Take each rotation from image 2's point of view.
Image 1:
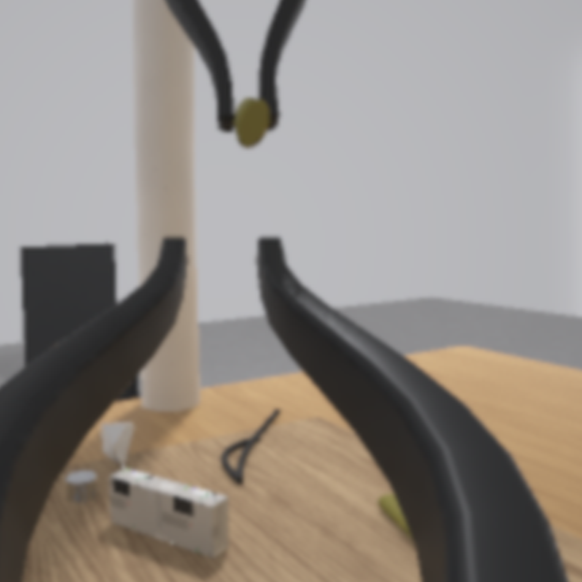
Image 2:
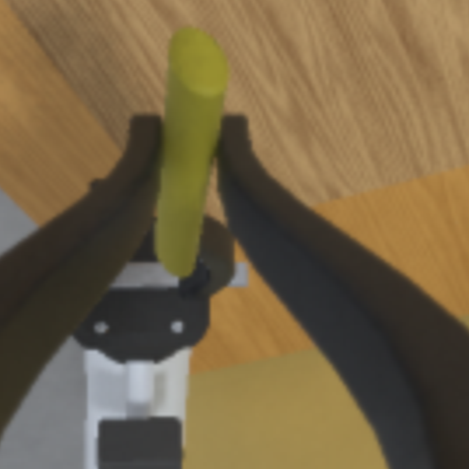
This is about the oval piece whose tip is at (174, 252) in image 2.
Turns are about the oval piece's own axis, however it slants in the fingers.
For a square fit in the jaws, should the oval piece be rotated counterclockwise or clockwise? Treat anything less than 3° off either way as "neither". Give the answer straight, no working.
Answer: Clockwise

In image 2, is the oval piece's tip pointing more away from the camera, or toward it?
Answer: Away
